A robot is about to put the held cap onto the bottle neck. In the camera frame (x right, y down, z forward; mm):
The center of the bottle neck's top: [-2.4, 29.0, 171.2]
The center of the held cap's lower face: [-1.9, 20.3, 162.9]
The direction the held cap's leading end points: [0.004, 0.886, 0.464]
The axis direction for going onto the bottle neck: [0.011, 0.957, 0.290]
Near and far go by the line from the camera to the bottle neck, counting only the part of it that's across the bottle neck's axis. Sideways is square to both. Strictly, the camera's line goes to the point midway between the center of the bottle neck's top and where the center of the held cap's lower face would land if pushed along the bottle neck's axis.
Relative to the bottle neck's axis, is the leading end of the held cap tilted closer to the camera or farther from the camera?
farther
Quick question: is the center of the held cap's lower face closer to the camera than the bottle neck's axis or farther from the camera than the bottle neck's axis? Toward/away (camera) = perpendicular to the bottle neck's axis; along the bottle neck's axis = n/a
closer
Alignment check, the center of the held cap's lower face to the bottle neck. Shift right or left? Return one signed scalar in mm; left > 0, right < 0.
1
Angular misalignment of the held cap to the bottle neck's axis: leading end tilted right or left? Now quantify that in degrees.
0 deg
